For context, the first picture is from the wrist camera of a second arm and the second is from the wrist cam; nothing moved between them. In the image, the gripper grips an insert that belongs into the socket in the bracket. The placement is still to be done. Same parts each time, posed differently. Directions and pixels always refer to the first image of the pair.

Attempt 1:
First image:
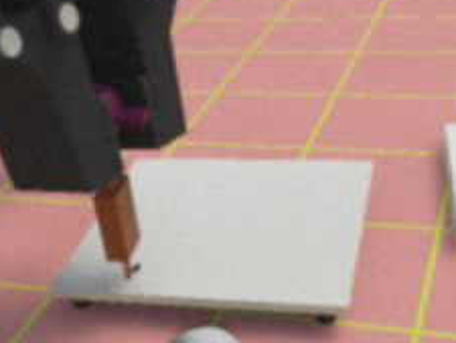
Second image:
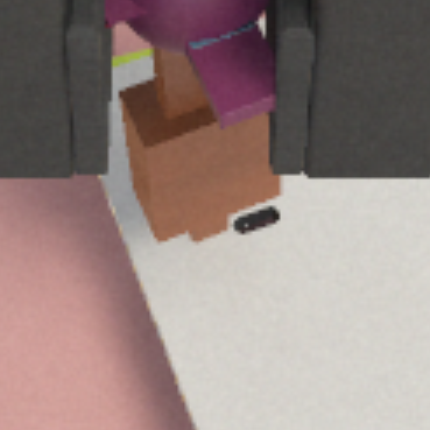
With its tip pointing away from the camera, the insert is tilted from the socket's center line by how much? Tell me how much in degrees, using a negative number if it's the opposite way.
0
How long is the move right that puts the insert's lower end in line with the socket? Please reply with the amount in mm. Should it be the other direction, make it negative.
+2.0
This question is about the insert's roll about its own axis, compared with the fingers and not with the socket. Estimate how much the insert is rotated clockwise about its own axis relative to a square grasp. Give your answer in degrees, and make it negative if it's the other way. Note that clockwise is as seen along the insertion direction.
-22
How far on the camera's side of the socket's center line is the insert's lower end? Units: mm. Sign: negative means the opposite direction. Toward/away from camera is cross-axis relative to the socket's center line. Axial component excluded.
+3.9
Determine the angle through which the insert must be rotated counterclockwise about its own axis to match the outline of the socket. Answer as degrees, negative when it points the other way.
-2

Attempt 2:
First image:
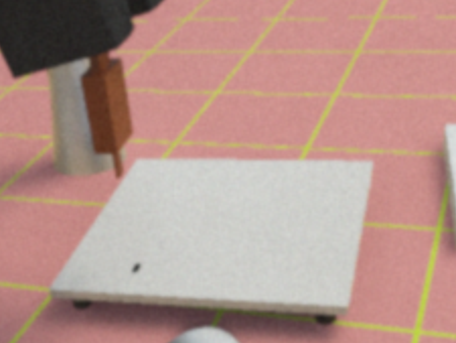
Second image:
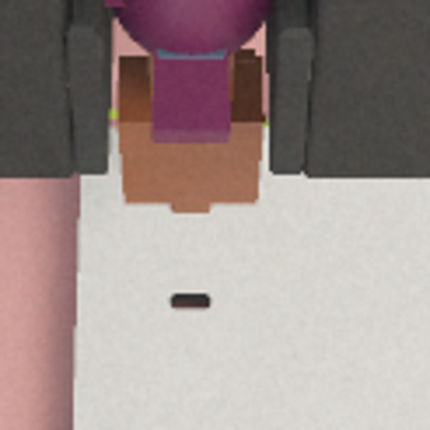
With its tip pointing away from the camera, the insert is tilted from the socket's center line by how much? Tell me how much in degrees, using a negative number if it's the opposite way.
0
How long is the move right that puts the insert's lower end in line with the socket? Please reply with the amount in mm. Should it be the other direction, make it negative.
0.0
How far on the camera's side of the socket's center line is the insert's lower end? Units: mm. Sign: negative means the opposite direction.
0.0
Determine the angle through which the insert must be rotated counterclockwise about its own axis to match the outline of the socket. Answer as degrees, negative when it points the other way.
0

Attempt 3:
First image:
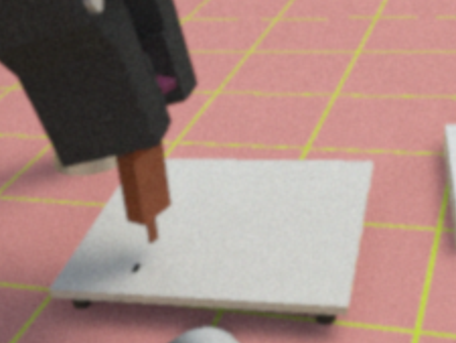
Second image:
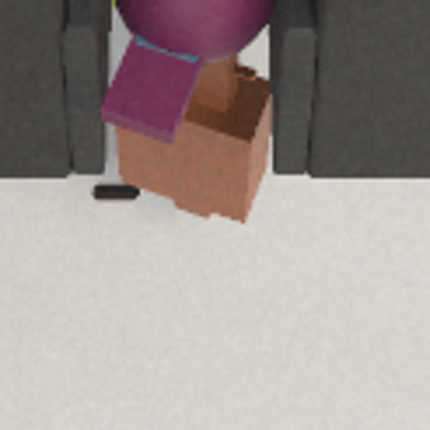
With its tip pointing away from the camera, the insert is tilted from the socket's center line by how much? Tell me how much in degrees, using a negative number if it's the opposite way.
+1
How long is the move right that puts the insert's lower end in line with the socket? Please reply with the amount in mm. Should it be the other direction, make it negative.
-5.6
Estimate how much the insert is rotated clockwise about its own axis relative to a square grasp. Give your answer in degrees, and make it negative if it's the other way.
+20
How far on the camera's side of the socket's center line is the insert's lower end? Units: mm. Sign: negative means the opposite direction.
-5.5
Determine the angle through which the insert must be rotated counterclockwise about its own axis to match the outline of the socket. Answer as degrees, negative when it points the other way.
+20

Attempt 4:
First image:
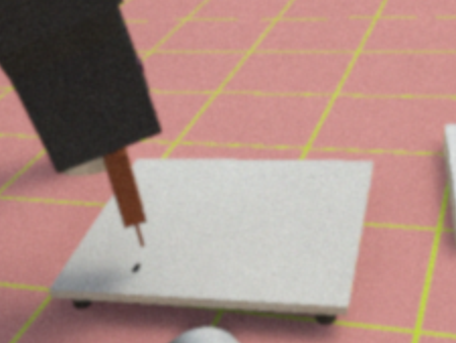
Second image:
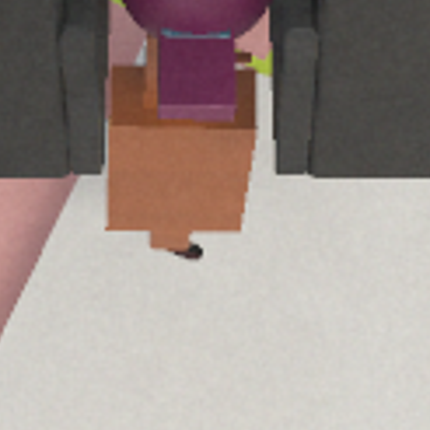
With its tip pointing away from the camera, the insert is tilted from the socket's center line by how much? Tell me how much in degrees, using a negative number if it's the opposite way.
-3
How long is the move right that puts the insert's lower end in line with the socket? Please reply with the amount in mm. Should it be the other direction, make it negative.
-2.5
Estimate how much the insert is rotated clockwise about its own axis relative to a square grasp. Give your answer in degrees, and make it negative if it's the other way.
0
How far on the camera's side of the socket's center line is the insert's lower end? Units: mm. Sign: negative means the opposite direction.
+1.0
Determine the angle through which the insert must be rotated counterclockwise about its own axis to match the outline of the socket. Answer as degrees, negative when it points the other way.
-23

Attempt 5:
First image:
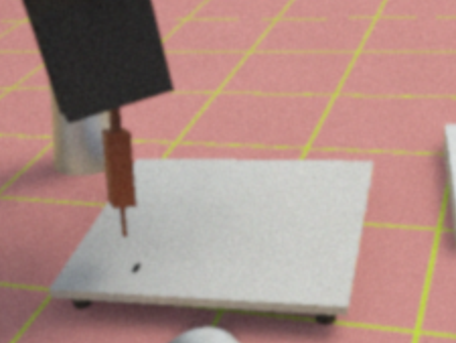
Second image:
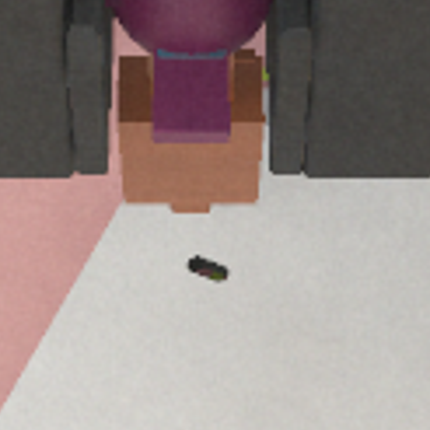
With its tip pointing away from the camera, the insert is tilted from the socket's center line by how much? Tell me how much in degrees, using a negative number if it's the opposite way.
-16
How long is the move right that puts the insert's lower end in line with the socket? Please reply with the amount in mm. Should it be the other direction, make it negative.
+1.5
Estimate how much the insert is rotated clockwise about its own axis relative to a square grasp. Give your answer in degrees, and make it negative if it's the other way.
0
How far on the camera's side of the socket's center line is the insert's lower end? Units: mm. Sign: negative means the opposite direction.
-0.7
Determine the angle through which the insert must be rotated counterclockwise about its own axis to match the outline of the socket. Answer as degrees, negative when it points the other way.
-28

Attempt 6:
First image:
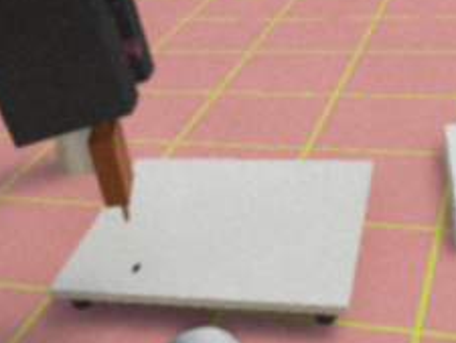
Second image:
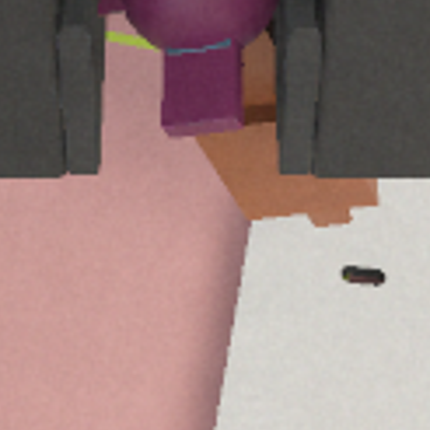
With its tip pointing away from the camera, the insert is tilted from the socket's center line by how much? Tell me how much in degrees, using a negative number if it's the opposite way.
+10
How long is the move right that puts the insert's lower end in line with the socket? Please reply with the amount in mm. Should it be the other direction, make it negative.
0.0
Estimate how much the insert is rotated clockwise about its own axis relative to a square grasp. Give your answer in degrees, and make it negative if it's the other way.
0
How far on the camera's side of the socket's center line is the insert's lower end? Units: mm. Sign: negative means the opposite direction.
+2.6
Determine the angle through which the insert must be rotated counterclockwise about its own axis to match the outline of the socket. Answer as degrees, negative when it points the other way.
-10
